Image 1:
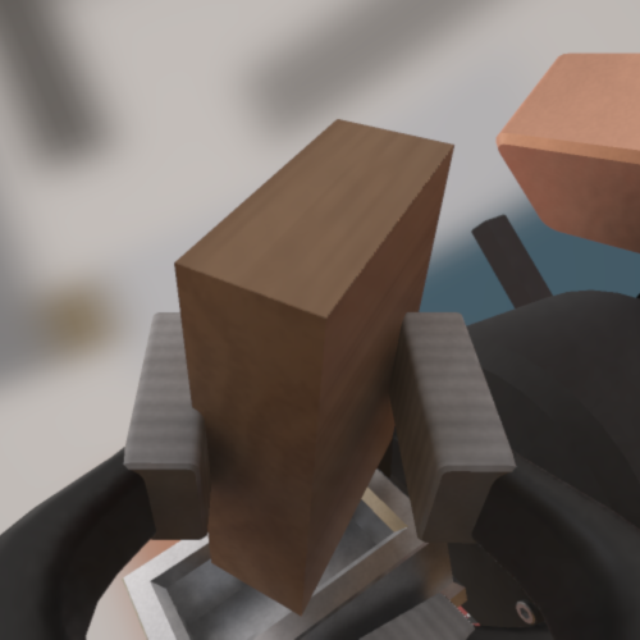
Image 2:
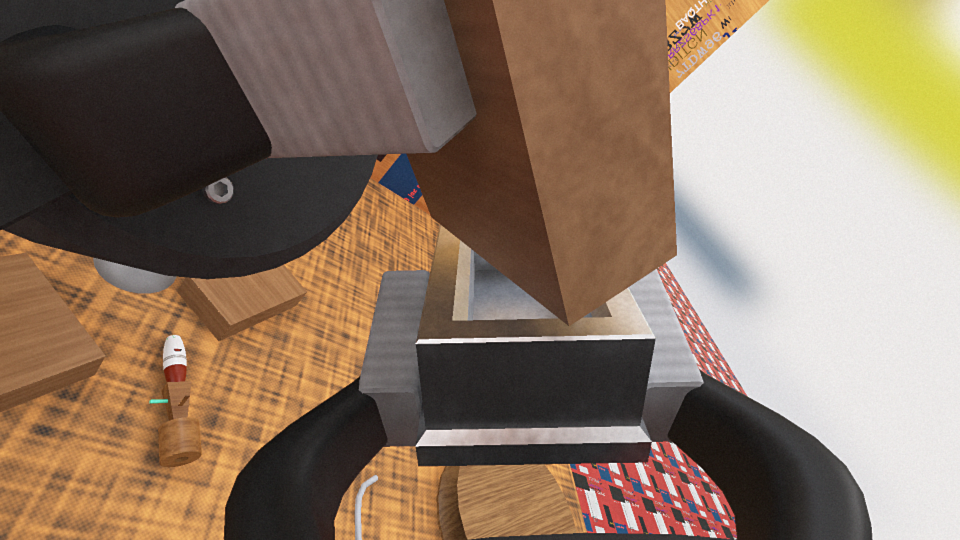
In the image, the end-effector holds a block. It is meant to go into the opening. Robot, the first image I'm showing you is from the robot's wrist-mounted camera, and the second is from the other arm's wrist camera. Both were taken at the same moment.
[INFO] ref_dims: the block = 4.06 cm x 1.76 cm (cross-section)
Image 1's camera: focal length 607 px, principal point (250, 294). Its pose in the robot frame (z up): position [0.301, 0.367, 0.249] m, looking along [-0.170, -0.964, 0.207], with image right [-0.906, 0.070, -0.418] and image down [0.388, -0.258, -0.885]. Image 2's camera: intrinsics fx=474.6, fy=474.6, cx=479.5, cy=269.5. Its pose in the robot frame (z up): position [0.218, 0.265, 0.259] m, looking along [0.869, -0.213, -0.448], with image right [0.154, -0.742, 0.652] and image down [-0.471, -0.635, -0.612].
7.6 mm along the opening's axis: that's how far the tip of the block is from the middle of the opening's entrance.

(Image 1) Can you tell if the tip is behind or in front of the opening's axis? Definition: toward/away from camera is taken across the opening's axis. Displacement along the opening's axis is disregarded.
behind
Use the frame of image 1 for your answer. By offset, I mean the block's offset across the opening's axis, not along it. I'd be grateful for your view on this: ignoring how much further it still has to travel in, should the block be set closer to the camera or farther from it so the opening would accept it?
closer
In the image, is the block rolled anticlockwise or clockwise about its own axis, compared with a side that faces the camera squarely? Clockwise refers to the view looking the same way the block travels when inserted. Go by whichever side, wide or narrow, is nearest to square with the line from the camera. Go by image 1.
clockwise
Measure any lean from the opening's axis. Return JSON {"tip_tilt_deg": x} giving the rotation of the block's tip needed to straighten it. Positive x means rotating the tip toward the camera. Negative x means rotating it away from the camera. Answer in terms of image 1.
{"tip_tilt_deg": 12}
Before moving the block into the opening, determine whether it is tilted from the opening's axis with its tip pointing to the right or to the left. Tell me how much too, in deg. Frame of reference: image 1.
11° left
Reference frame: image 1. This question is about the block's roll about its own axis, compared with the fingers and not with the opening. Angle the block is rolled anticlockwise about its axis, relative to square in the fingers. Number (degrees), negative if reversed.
-30
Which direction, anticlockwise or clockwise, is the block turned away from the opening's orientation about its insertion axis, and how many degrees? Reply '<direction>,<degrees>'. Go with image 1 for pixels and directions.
anticlockwise,29
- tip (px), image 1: (309, 495)
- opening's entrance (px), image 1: (276, 554)
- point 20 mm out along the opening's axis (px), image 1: (249, 484)
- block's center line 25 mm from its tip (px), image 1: (315, 411)
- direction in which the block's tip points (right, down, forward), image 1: [0.02, 0.77, 0.64]
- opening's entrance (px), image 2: (520, 248)
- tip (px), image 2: (532, 233)
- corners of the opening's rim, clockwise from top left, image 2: (472, 209), (555, 207), (594, 309), (466, 312)
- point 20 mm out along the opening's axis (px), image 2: (521, 138)
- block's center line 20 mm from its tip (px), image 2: (500, 109)
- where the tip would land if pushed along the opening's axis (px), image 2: (531, 275)
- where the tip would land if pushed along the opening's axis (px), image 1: (317, 521)
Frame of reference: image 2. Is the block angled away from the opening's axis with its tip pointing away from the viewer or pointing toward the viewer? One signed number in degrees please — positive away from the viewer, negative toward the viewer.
9
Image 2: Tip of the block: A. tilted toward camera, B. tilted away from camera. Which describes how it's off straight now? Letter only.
B
